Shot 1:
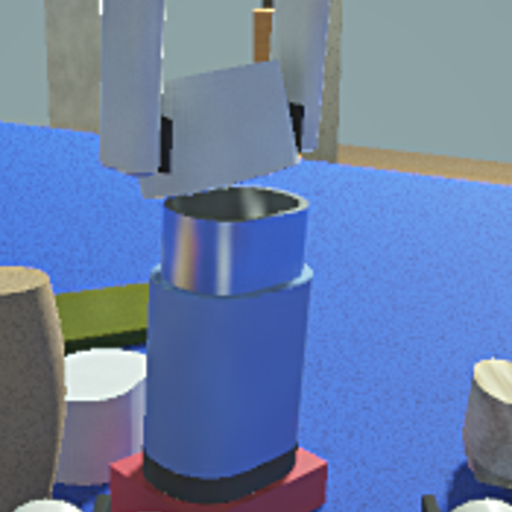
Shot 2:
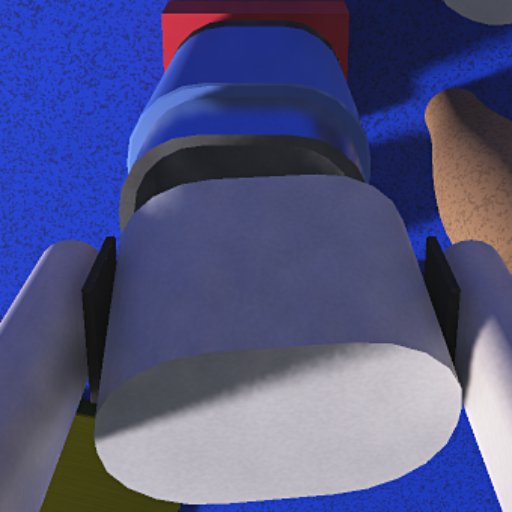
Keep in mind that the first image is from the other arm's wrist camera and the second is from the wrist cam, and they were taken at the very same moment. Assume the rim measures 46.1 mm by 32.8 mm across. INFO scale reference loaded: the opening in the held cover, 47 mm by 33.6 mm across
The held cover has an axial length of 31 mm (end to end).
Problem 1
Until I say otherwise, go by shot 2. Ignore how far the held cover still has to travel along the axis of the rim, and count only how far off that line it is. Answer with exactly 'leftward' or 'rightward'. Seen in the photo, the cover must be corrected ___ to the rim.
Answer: leftward

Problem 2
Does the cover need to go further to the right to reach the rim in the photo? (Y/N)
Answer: N

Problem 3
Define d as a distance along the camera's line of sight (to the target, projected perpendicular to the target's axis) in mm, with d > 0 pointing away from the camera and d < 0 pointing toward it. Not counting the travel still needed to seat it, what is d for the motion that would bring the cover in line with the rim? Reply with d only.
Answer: -3

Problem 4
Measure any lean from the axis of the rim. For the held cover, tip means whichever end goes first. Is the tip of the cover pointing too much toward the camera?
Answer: Yes

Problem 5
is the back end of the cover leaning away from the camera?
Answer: yes

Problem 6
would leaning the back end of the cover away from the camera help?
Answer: no

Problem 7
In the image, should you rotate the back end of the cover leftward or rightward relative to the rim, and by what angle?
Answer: Leftward, 6°

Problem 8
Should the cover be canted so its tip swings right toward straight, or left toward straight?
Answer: Right
